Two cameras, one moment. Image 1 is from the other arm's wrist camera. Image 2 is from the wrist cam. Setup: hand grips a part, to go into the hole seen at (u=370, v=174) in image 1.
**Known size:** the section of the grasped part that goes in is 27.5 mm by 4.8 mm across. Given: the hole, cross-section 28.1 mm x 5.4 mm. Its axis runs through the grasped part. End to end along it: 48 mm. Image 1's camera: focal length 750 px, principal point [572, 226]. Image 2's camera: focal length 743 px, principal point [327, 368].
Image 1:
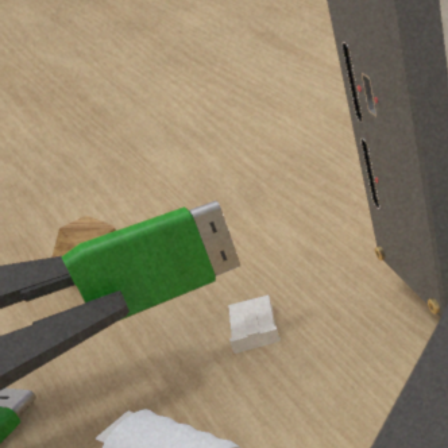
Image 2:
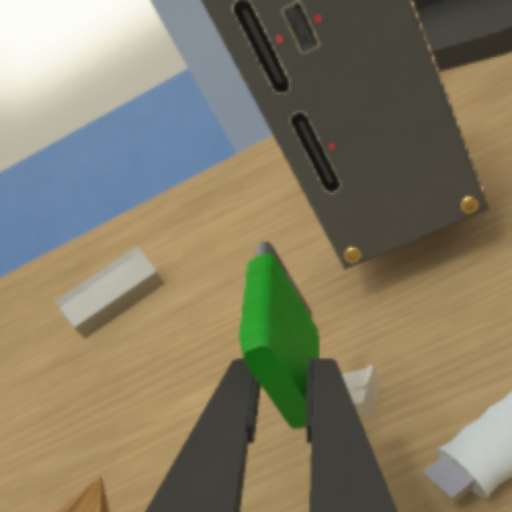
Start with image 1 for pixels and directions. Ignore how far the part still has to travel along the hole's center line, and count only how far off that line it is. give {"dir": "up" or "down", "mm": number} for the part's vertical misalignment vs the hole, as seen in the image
{"dir": "down", "mm": 3.1}

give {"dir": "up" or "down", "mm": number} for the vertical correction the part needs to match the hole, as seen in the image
{"dir": "up", "mm": 3.1}

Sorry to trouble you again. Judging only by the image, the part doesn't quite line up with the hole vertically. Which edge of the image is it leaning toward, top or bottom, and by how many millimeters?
Bottom, 3.1 mm

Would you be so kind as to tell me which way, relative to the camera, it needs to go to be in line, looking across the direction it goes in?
Toward the camera
